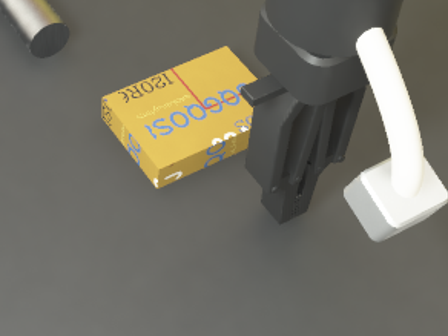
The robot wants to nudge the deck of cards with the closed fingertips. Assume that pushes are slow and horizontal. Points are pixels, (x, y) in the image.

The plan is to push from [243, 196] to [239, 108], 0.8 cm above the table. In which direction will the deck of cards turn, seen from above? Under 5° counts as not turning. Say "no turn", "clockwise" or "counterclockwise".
counterclockwise
